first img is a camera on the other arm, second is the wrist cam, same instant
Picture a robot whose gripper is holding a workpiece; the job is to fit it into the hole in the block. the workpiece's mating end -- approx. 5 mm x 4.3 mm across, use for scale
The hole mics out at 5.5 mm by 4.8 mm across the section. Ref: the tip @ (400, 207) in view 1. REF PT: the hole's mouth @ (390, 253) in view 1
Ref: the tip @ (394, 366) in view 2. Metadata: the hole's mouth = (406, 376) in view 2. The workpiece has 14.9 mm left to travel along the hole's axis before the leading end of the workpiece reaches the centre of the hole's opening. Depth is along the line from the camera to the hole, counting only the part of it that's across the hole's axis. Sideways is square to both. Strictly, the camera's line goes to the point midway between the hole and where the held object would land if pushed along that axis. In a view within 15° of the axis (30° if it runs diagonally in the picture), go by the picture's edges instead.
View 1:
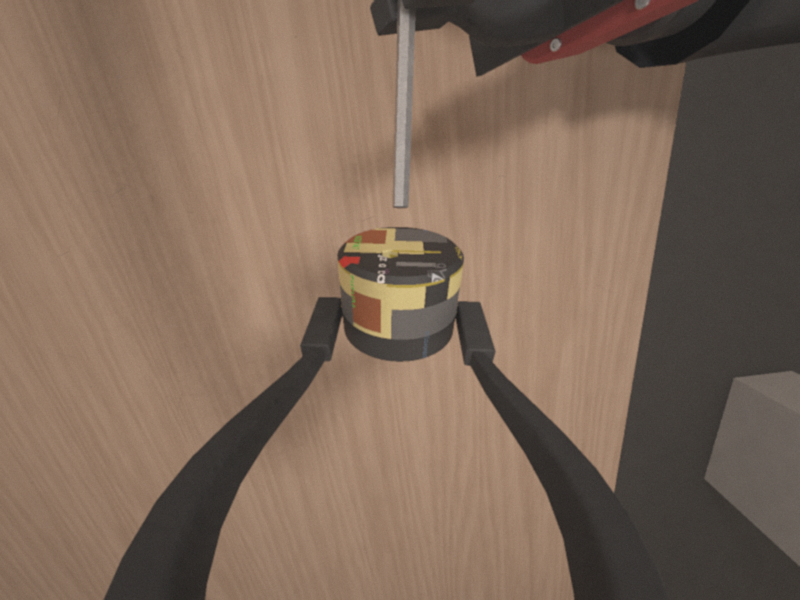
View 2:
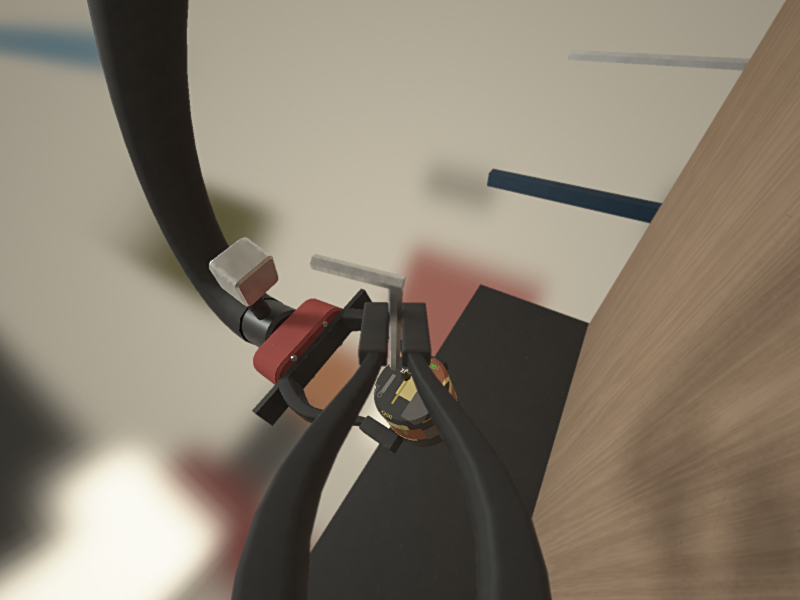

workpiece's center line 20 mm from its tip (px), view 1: (402, 135)
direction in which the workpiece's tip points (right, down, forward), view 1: [-0.03, 0.98, 0.18]
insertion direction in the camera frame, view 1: [-0.03, 0.83, 0.55]
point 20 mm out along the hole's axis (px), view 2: (394, 356)
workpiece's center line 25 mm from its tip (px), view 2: (394, 347)
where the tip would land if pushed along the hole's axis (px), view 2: (403, 380)
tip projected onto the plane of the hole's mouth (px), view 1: (399, 253)
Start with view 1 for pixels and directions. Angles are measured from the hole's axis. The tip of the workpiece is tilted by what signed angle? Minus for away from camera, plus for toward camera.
+24°
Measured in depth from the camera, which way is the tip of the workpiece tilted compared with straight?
Toward the camera
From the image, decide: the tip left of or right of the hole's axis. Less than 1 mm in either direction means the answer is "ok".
right
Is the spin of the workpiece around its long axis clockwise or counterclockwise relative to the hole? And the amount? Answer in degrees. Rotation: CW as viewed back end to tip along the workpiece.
Can't tell exactly from this view: somewhere between 6 degrees clockwise and 22 degrees counterclockwise. I'd look again from closer, or from another side.
